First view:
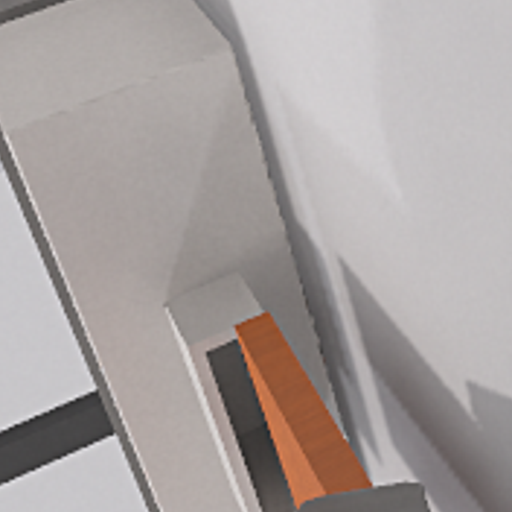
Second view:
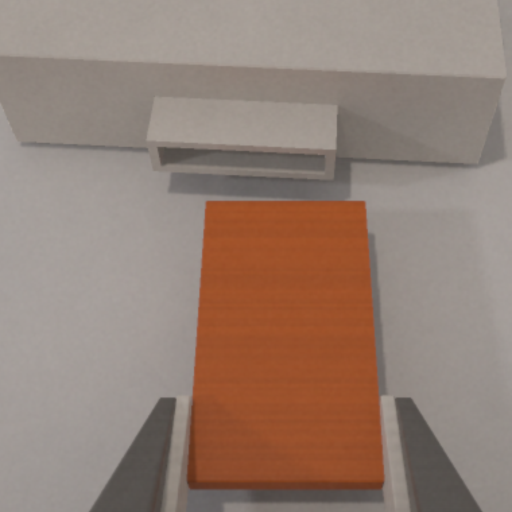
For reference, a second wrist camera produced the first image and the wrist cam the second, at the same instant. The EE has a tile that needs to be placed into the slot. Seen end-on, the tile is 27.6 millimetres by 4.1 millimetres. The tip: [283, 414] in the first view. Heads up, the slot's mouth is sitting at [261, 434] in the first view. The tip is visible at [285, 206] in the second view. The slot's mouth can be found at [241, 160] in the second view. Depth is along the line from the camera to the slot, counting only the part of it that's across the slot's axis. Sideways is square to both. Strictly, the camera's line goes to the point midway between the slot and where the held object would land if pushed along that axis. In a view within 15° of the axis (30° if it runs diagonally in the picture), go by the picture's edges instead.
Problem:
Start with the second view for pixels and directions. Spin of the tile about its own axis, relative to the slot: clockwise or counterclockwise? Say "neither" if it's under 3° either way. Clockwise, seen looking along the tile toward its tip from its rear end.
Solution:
neither

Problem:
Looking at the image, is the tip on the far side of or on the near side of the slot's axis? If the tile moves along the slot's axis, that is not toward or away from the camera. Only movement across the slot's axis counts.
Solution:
far side

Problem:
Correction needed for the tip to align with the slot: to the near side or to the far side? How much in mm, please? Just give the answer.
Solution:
near side, 1.6 mm

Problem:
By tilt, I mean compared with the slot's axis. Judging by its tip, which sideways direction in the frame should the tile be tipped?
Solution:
Right

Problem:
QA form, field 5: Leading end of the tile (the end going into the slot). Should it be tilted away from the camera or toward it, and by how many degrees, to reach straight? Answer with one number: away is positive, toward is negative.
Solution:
-2°

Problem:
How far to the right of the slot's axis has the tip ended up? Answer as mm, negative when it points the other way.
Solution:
8.4

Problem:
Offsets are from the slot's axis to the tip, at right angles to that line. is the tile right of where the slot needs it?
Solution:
yes
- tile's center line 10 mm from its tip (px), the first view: [310, 464]
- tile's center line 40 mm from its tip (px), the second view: [285, 437]
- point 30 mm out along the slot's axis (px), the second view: [224, 317]
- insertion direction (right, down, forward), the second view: [0.06, -0.81, 0.58]
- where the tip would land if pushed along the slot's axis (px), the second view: [288, 169]
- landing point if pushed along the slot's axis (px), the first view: [261, 376]
